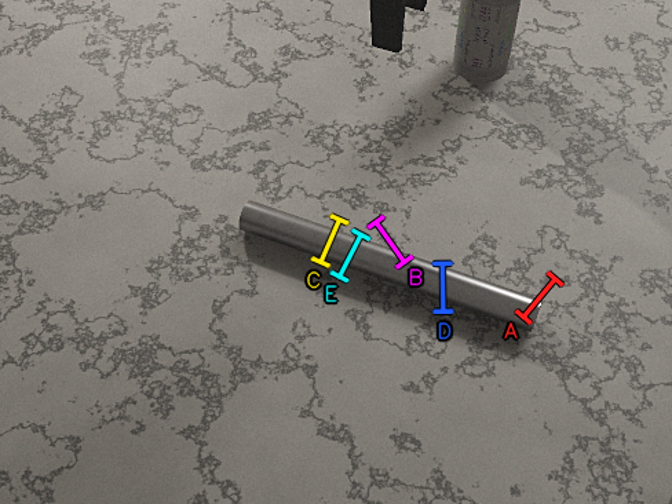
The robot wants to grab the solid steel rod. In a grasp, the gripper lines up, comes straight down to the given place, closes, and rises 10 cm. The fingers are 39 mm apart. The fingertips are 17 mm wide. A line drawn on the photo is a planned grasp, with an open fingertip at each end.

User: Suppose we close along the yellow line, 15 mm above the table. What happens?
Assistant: It slips out of the fingers as they lift.
